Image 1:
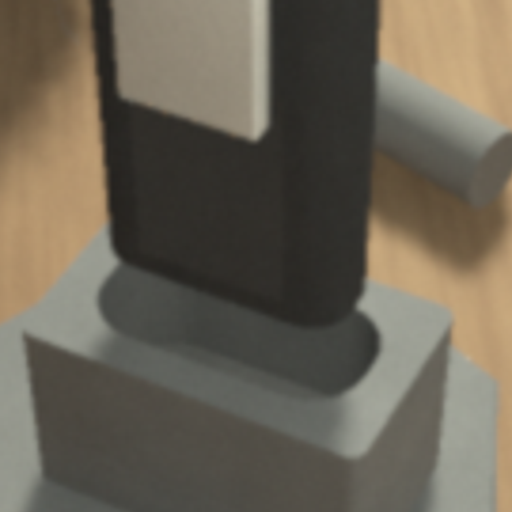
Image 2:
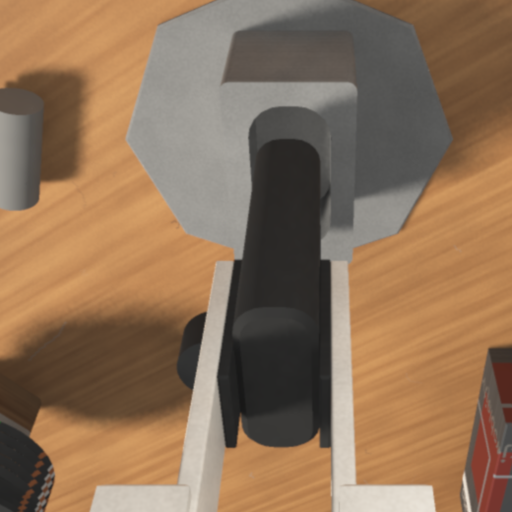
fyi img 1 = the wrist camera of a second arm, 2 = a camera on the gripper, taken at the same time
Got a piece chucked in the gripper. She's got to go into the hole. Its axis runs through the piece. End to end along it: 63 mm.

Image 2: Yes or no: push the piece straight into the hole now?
Yes. It's lined up and straight, so guide it straight in.
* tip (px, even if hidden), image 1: (236, 268)
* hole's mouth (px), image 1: (237, 319)
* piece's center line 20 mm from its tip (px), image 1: (235, 159)
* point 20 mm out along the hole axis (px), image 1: (235, 216)
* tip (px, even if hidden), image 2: (289, 203)
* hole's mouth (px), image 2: (291, 181)
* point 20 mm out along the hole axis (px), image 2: (288, 225)
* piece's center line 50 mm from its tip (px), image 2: (280, 340)
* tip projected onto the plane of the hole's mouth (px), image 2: (291, 181)
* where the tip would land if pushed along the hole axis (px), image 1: (237, 319)
